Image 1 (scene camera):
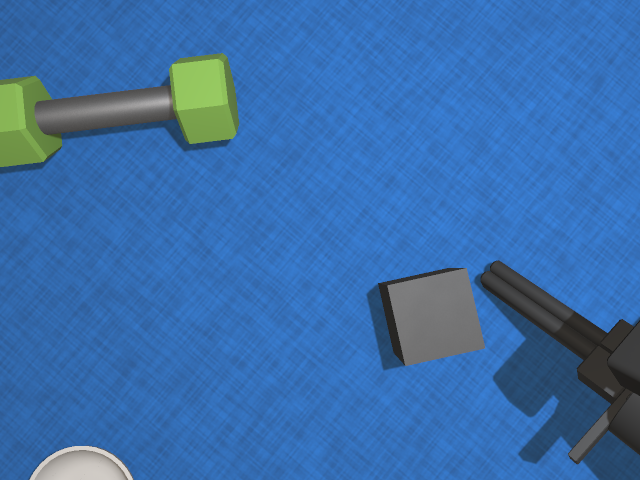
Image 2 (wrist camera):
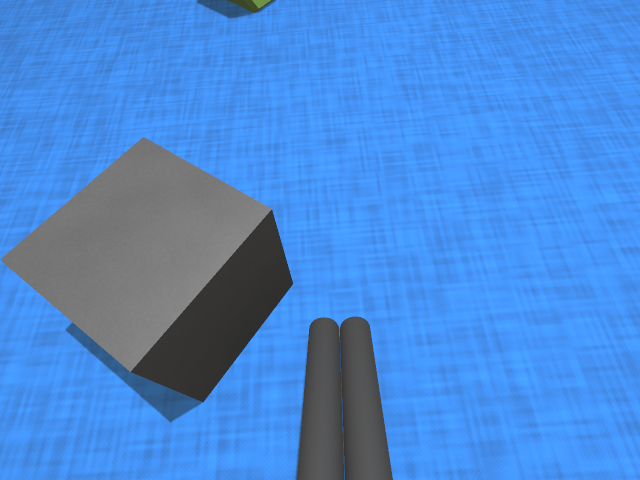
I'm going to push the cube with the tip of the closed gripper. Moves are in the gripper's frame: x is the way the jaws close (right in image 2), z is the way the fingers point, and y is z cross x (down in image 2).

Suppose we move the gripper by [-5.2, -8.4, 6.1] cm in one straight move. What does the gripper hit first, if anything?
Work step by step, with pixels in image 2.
Path of the gripper's tip: [339, 337] to [207, 83]
Height above the table: 0.8 cm to 4.0 cm
After 2.4 cm, a finger hits the cube at [280, 266].
Answer: The cube

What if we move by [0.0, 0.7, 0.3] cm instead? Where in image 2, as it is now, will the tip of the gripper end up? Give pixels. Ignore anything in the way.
[340, 347]

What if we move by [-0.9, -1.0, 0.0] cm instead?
[311, 316]

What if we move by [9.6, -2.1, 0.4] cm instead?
[628, 273]

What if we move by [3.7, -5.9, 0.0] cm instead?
[460, 171]
